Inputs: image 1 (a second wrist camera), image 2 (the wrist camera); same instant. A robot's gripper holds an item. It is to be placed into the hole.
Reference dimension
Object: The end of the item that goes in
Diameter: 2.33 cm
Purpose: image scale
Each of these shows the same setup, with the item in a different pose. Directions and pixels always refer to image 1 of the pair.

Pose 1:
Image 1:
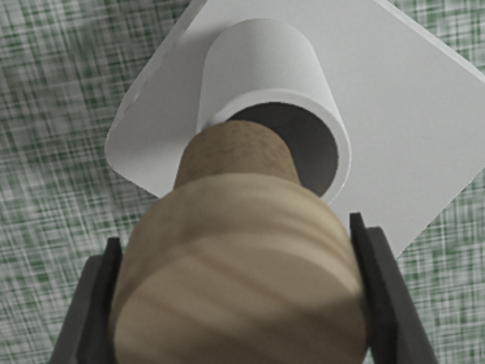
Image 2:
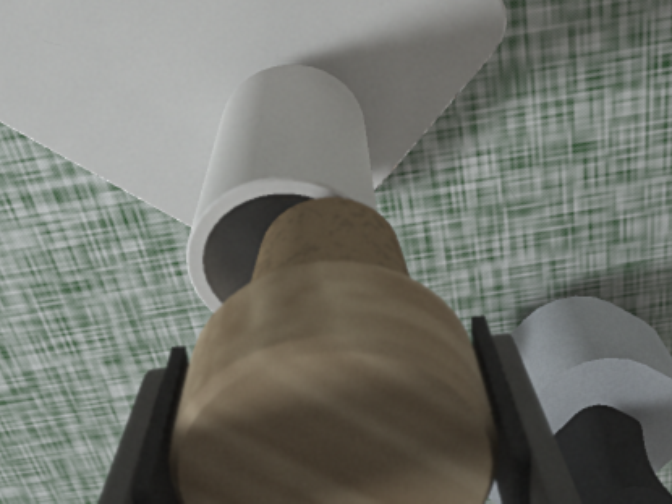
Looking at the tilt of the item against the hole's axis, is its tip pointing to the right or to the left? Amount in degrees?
0 degrees
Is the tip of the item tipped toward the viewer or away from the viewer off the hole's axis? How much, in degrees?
toward, 3 degrees
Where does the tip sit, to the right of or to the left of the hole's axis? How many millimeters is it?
left, 7 mm

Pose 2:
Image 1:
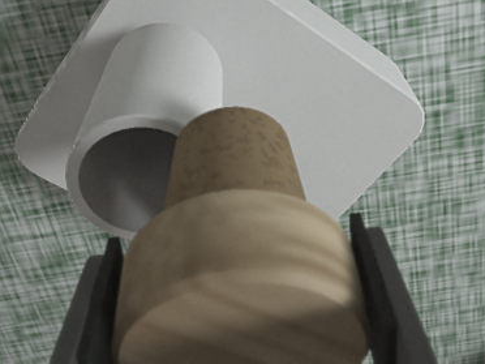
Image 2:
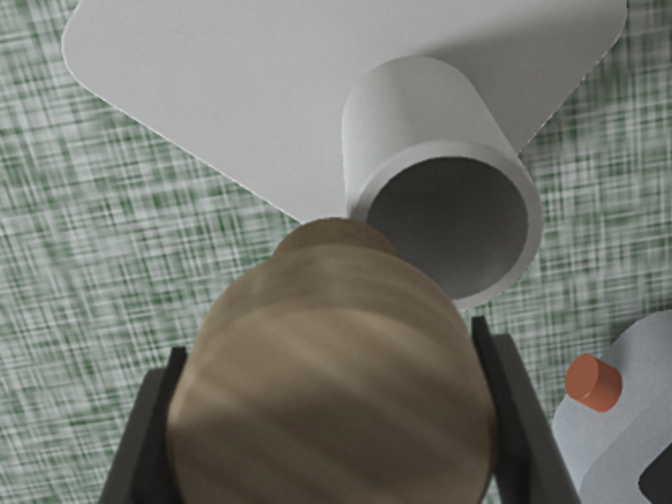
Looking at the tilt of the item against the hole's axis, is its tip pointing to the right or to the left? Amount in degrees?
left, 2 degrees
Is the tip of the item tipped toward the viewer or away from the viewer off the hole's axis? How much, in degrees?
toward, 8 degrees
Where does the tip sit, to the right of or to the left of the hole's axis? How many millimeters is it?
right, 15 mm

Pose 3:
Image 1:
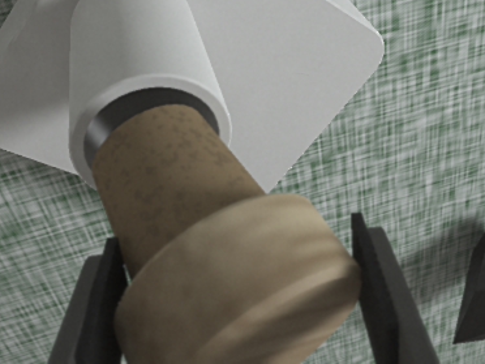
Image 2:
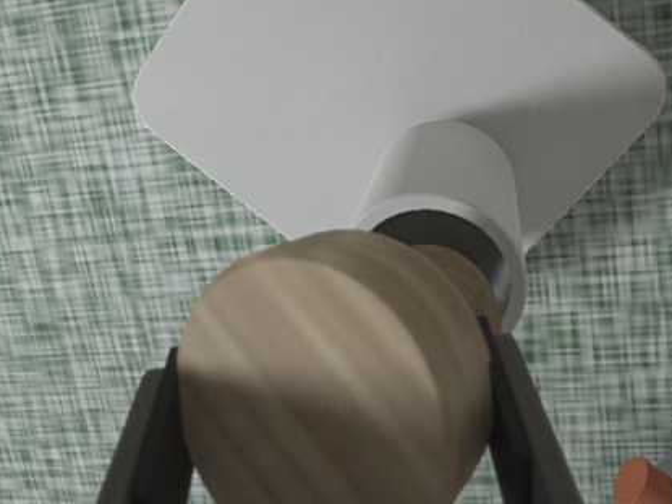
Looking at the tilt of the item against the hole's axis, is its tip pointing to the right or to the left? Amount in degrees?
left, 16 degrees
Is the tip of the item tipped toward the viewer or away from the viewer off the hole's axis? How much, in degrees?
toward, 13 degrees
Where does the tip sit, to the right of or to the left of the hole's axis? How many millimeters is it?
left, 1 mm
